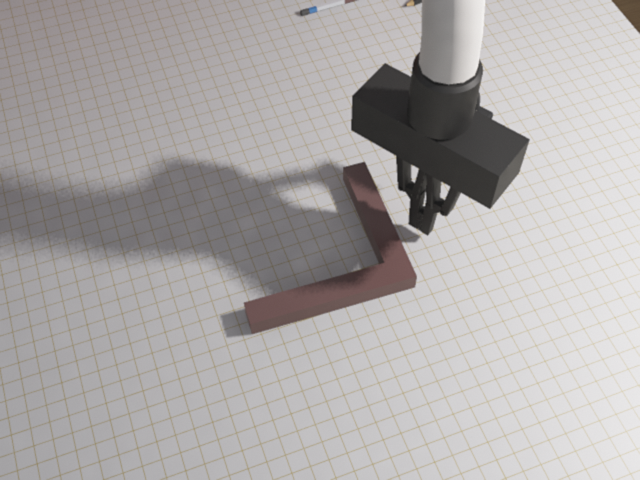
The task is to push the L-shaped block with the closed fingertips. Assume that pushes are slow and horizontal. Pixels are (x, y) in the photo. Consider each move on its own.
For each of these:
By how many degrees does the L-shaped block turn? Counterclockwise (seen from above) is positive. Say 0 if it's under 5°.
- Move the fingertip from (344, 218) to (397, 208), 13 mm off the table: -19
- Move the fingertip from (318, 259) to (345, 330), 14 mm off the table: 23
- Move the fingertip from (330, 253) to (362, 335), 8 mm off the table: 14
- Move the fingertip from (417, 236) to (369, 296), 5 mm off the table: -17
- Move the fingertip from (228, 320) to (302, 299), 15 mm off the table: 10
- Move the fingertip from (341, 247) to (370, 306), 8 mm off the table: 0
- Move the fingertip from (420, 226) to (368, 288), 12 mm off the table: -16
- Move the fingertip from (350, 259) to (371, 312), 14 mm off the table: 0
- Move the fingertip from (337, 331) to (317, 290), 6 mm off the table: -16
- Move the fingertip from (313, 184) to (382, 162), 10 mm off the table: -22
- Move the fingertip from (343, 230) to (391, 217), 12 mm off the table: -11
